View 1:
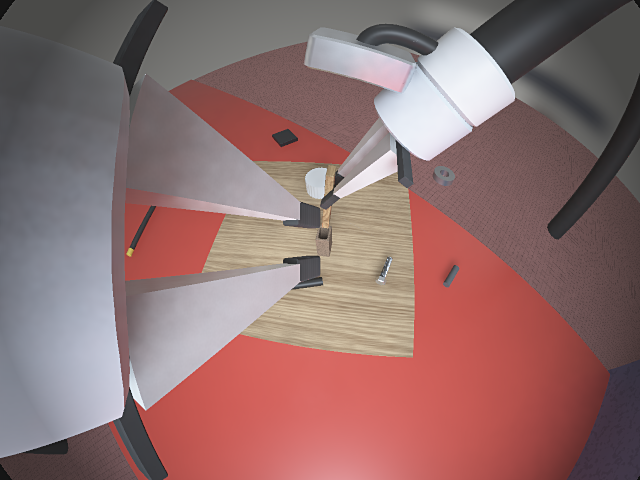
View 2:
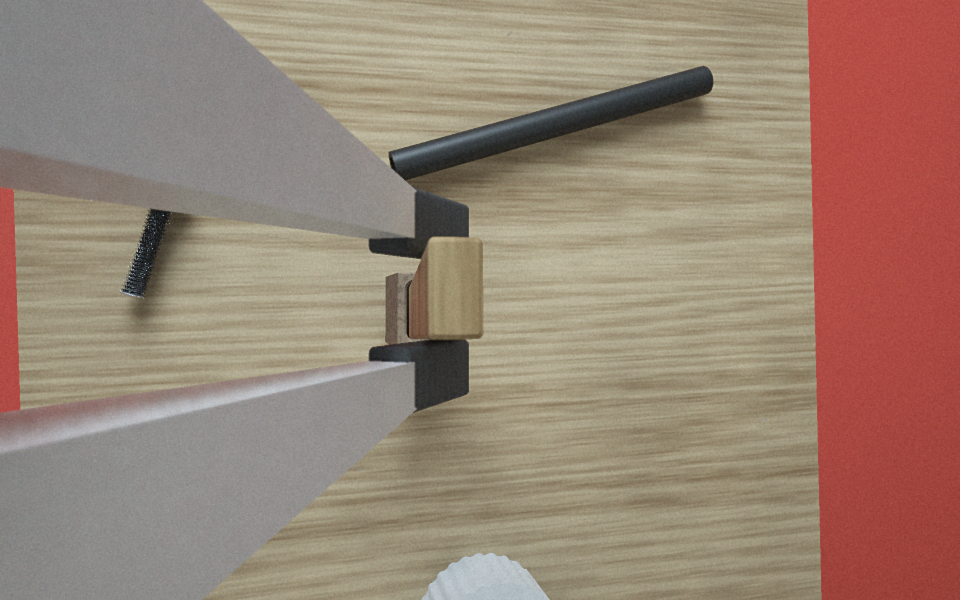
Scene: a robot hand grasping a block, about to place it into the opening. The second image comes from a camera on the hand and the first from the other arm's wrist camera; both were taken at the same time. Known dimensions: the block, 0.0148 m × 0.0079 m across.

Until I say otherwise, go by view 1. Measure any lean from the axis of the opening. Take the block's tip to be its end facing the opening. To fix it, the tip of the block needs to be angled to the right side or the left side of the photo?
It needs to be angled to the right side.

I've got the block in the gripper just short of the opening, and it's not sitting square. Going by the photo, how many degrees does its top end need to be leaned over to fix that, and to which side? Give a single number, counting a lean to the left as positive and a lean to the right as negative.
5°

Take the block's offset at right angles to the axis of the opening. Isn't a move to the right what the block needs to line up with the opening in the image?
No

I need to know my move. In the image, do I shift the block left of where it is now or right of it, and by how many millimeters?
Left of it, 4 mm

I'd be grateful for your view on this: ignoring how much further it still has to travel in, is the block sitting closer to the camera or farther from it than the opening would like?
closer

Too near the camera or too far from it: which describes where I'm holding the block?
Too near the camera.

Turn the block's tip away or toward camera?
toward

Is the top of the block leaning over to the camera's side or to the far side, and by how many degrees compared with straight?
To the camera's side, 4 degrees.
